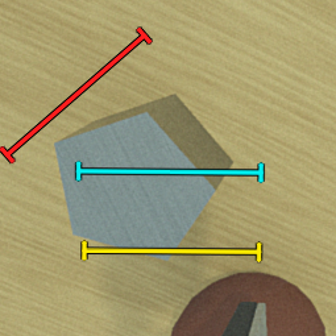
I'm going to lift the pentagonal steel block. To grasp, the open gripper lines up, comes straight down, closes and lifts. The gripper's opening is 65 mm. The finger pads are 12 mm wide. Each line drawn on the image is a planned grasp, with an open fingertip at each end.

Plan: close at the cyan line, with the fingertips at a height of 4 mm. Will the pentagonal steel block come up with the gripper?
Yes
